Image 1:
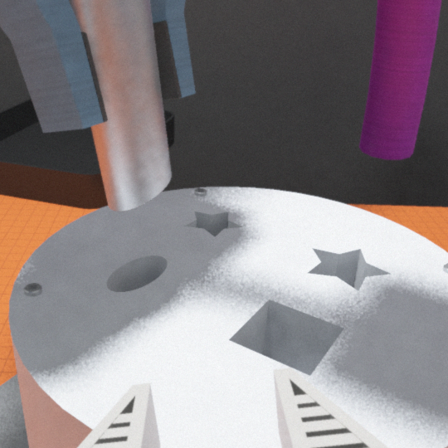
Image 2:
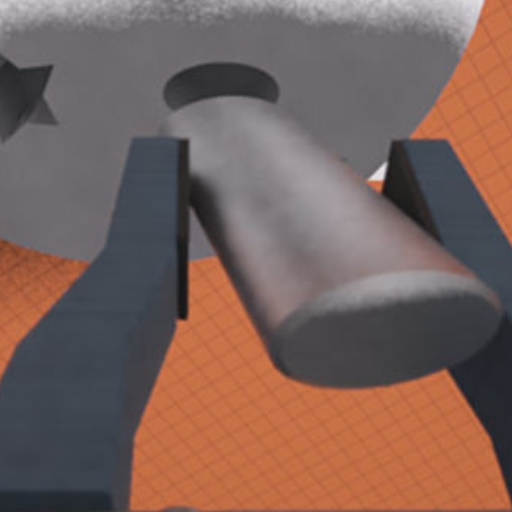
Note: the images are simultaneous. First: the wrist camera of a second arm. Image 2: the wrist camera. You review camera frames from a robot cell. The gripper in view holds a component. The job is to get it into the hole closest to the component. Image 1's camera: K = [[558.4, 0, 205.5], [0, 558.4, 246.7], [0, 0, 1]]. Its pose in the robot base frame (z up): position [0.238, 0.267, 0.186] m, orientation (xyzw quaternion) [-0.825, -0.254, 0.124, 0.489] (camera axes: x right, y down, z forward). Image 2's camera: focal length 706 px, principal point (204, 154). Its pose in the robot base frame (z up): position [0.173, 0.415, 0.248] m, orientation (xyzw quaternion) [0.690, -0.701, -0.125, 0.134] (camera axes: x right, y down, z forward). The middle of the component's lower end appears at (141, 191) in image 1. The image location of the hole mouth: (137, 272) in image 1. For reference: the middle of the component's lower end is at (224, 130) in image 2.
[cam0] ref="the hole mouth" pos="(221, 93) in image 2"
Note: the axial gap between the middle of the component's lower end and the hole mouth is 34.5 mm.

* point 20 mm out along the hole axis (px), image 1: (137, 226)
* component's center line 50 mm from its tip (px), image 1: (117, 51)
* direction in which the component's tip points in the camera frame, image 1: [0.07, 0.76, 0.64]
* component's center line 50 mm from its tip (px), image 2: (309, 234)
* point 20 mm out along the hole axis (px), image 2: (224, 117)
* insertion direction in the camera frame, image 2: [-0.02, -0.36, 0.93]
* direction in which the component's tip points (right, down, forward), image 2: [-0.23, -0.34, 0.91]
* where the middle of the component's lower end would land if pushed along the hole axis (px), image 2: (219, 86)
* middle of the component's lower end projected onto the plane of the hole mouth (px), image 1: (142, 273)

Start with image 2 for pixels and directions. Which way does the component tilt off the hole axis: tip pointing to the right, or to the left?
left

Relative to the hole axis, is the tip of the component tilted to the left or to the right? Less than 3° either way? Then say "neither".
left

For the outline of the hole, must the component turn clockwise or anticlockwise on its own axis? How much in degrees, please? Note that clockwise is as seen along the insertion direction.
anticlockwise, 1°

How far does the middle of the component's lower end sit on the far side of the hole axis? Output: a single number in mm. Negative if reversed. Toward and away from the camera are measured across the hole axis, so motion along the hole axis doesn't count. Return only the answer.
-1.8

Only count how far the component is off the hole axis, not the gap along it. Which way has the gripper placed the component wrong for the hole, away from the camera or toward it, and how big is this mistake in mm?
Toward the camera, 1.8 mm.
